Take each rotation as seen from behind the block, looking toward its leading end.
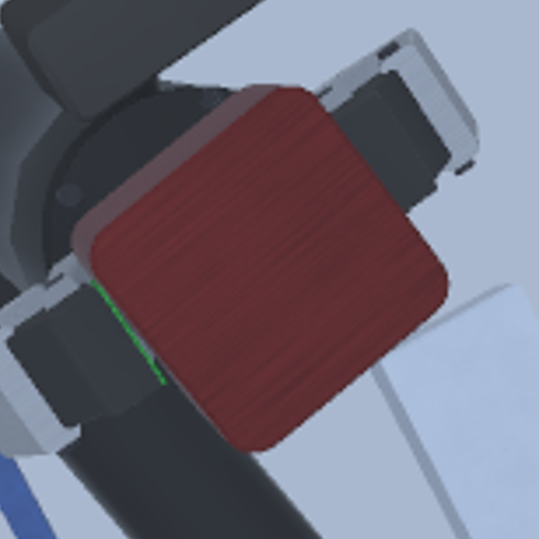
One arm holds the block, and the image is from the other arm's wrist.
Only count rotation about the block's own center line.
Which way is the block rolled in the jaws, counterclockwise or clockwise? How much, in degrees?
4° clockwise
